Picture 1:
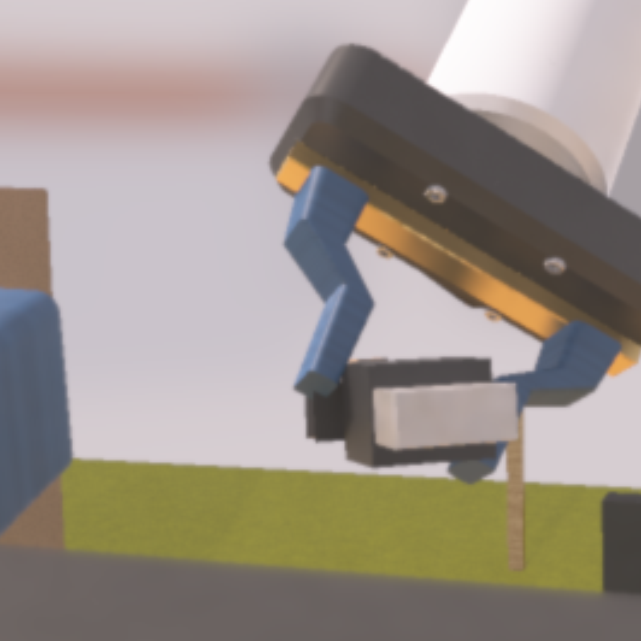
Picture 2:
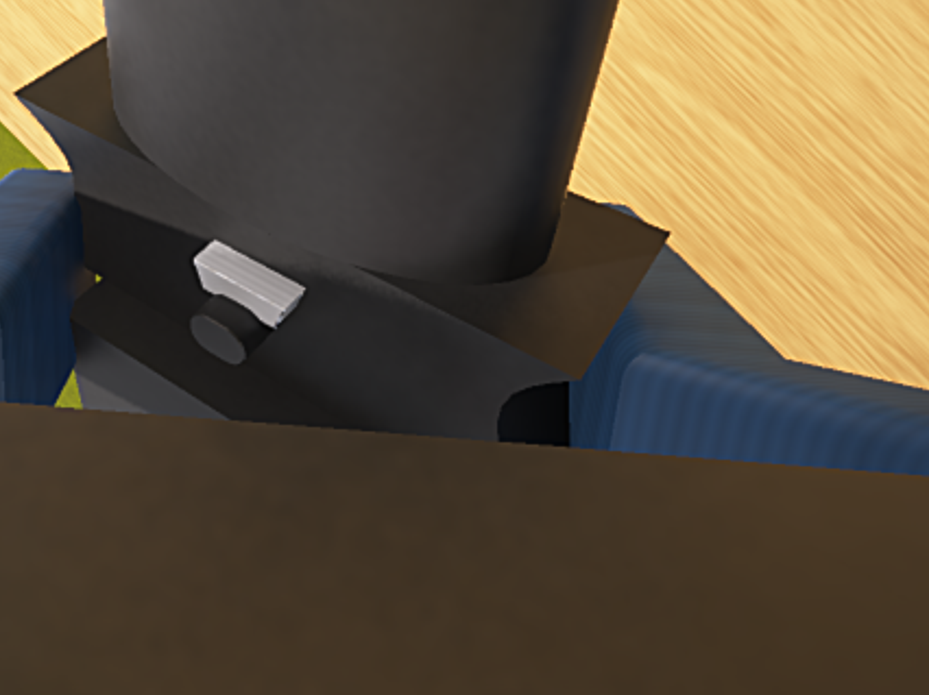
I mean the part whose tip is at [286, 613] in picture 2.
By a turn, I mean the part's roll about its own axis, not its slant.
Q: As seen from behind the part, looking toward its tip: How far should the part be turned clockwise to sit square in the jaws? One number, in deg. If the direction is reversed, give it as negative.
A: -32
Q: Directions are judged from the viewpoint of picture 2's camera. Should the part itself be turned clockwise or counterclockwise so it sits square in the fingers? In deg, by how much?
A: counterclockwise, 32°
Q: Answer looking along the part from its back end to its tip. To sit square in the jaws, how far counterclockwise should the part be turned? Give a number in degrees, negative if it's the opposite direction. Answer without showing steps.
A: 32
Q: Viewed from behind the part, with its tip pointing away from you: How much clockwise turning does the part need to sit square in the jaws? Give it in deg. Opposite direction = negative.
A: -32
